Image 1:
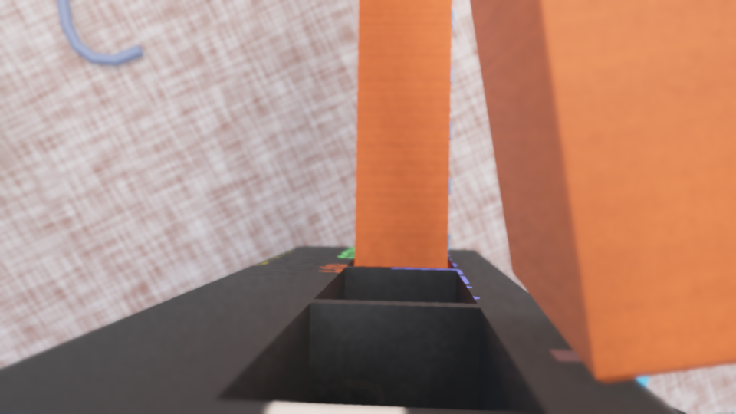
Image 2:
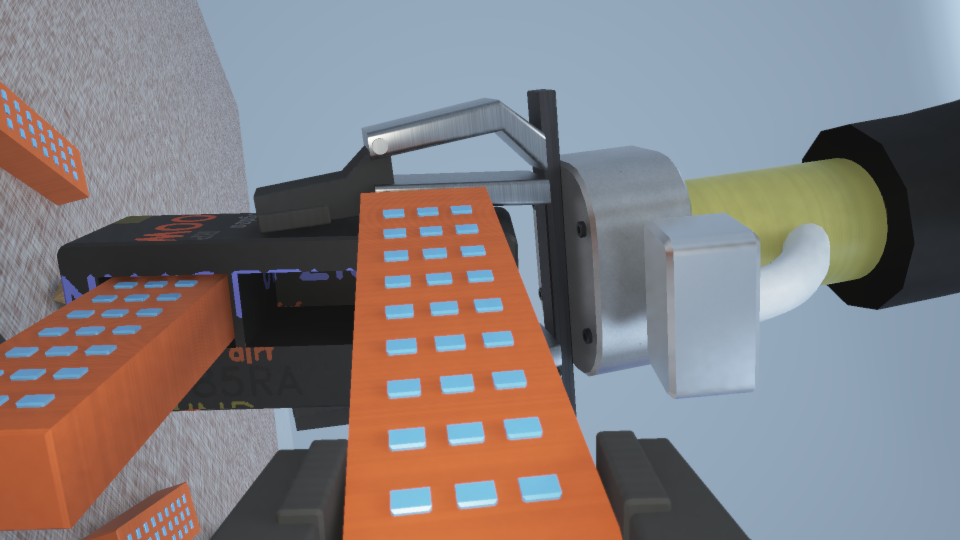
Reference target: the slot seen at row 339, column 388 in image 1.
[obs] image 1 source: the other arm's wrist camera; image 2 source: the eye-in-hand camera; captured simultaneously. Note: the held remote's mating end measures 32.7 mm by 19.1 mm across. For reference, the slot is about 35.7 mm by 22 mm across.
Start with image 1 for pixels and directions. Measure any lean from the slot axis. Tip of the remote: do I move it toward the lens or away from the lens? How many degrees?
Toward the lens, 8.2°

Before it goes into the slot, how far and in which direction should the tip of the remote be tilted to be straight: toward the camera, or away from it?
8.2° toward the camera

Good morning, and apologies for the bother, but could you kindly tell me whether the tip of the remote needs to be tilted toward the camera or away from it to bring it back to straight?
Toward

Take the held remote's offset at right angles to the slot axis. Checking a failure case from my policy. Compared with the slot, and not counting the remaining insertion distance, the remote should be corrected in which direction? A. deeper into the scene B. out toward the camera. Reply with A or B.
B

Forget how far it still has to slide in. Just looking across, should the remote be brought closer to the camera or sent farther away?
closer

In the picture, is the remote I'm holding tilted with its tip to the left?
No

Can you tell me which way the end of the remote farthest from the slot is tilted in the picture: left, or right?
Left

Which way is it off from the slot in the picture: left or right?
Right

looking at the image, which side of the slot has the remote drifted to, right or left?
right

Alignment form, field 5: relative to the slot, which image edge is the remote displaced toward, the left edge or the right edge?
Right edge
